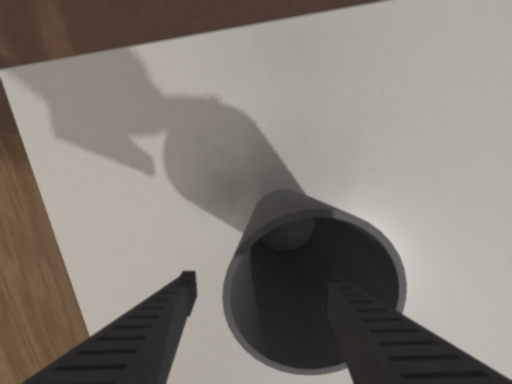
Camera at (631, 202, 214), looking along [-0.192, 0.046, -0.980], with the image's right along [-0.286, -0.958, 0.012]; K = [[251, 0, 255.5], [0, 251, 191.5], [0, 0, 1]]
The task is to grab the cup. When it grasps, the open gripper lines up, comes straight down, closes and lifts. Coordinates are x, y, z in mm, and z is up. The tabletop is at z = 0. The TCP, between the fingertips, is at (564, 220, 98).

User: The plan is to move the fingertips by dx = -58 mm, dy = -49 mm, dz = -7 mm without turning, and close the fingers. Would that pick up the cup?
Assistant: No.

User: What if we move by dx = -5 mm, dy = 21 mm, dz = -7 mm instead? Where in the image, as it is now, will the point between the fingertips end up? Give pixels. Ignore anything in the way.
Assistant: (220, 292)

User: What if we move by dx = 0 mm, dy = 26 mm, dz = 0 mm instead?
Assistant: (207, 295)

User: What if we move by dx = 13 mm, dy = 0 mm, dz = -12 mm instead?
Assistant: (250, 248)

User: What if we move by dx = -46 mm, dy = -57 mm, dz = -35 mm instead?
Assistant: (356, 289)
